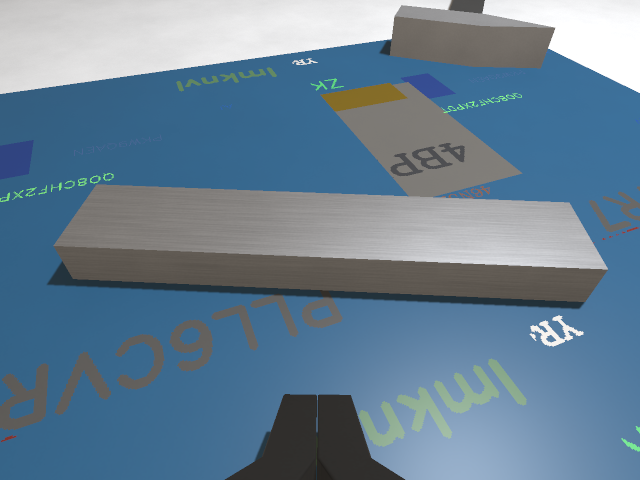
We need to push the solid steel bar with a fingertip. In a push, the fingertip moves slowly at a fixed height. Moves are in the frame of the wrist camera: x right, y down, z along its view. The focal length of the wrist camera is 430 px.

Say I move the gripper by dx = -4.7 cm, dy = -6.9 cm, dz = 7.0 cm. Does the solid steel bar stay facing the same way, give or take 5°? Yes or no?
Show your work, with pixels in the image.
The push goes from (317, 415) to (202, 179).
In the image, it goes mostly up.
The center of mass is at (326, 239).
The push's line passes left of the center of mass.
Pushing up, left of the center of mass, turns it clockwise.
Answer: No
